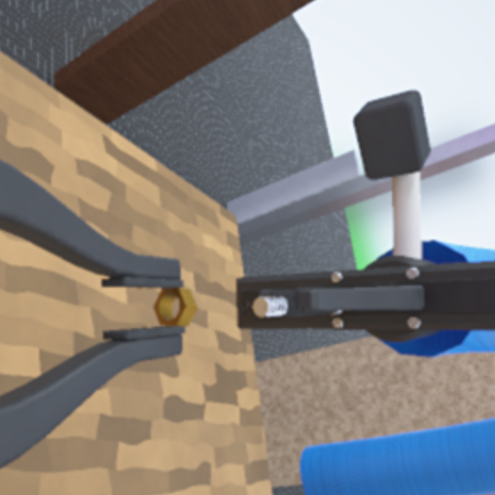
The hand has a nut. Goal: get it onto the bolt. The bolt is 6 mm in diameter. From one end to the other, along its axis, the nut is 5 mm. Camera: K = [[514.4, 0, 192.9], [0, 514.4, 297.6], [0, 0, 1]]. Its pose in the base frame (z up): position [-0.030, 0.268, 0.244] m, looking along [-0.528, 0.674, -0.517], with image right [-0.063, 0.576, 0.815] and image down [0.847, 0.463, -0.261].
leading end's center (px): (181, 308)
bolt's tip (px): (261, 306)
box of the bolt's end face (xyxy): [252, 297, 269, 316]
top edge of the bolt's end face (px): (260, 297)
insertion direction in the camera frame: [0.62, 0.00, 0.79]
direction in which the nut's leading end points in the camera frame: [0.62, 0.12, 0.78]
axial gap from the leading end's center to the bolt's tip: 29.5 mm
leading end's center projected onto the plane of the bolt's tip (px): (242, 306)
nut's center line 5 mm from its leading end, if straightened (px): (169, 308)

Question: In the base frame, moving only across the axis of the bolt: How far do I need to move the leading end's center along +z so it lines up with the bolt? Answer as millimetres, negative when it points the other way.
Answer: 6.2

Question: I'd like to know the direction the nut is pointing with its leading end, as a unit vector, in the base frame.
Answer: [-0.35, 0.94, 0.07]

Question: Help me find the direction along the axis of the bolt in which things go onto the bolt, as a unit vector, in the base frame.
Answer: [-0.46, 0.88, 0.10]

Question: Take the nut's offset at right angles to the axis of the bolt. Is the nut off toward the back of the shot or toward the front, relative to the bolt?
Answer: Toward the back

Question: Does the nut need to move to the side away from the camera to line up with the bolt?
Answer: No

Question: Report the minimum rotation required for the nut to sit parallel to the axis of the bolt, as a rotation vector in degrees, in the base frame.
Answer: [2, 0, 7]
